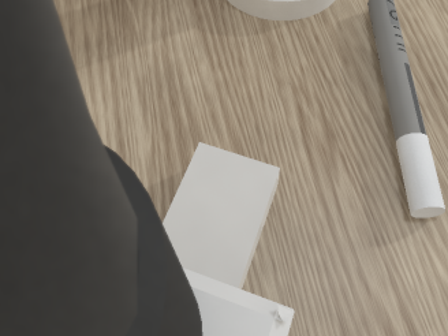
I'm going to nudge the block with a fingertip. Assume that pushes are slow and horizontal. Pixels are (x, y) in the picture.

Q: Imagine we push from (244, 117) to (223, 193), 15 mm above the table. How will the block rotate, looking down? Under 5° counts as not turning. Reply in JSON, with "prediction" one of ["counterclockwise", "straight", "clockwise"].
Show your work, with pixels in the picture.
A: In the picture, it goes mostly down.
The center of mass is at (215, 223).
The push's line passes through the center of mass.
Pushing down, through the center of mass, slides it with almost no turn.
Answer: {"prediction": "straight"}
